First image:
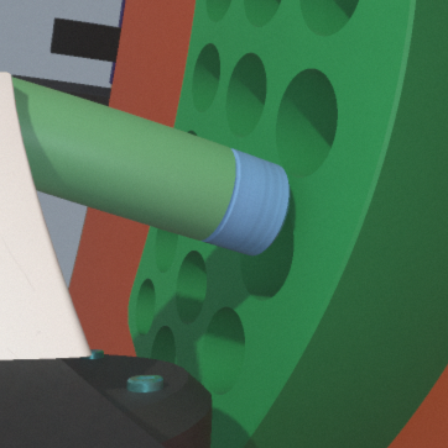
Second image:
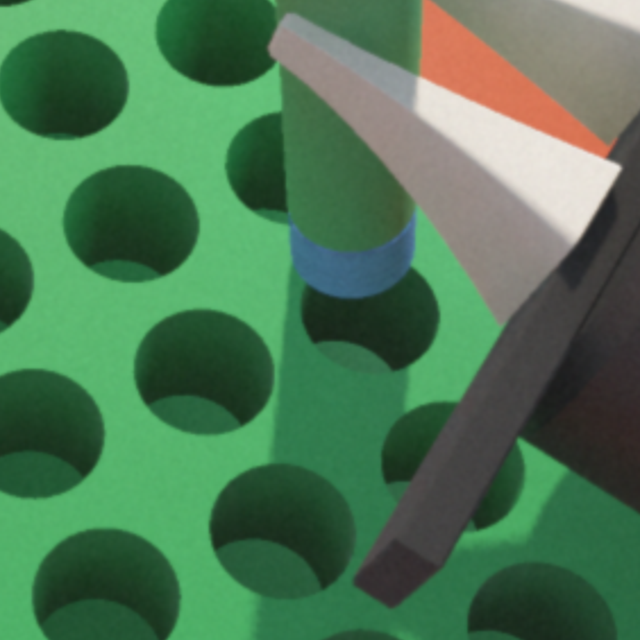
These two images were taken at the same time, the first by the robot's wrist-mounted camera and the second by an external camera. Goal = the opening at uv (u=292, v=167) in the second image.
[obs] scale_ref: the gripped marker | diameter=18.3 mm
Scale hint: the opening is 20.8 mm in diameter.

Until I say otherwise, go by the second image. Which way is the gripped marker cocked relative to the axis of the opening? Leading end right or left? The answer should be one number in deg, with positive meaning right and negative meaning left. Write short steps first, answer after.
Leading end at (352, 250)
50 mm back along its center line: (349, 26)
If it were straight, that would be at (418, 52)
The difference has a component of 73.4 px left
At about 7.95 px/mm, that's 73.4 / 7.95 = 9.2 mm
Its tail end leans asin(9.2 / 50) = 11° that way, so its leading end points right
Final answer: +11
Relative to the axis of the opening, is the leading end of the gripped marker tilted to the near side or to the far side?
Near side
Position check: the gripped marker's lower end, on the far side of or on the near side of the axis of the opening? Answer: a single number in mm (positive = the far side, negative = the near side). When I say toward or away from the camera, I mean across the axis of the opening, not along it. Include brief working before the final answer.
The second image: leading end at (352, 250), opening at (292, 167)
The first image: leading end at (266, 211), opening at (304, 122)
Let g be the gap along the axis, d the offset away from the second image's camera, and s the offset to the right in the second image
s ≈ 12.1 mm
In the second image it looks -9.8 mm out along the axis: 0.55 g + 0.84 d - 0.03 s = -9.8
In the first image it looks 3.9 mm out along the axis: 0.81 g - 0.44 d - 0.39 s = 3.9
Solving: g = 3.3 mm, d = -13.4 mm
Final answer: -13.4
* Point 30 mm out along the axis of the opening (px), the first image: (162, 97)
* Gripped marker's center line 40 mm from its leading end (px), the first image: (76, 149)
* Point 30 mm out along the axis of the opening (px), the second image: (322, 52)
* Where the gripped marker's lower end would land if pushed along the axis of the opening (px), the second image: (348, 261)
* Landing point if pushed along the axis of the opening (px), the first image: (280, 212)
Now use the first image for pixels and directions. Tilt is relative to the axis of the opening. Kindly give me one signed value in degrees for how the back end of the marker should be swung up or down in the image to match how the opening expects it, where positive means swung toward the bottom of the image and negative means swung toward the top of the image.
+10°
